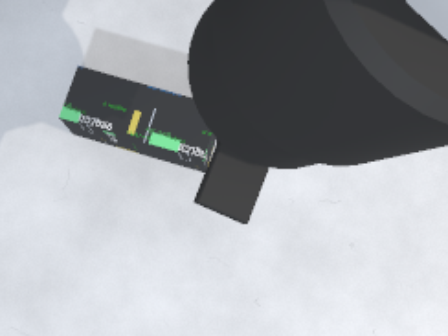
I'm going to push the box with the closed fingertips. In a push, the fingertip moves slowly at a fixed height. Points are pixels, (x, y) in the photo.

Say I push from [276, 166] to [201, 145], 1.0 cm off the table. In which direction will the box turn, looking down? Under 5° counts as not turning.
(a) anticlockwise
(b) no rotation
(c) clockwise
b
